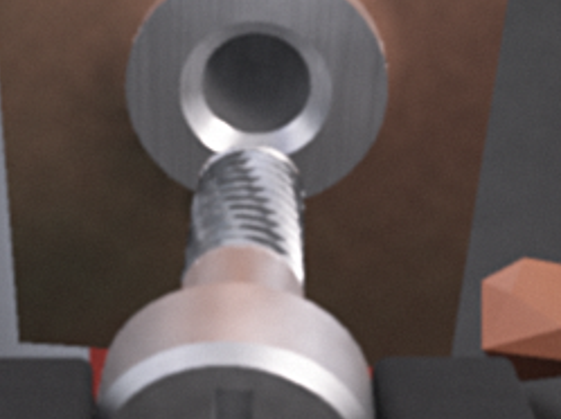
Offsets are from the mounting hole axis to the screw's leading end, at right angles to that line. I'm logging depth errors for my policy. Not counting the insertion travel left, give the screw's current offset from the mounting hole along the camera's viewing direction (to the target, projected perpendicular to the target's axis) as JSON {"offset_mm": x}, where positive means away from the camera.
{"offset_mm": 5.3}
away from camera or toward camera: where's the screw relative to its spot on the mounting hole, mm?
away from camera, 5.3 mm
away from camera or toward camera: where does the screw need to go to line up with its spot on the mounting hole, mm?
toward camera, 5.3 mm
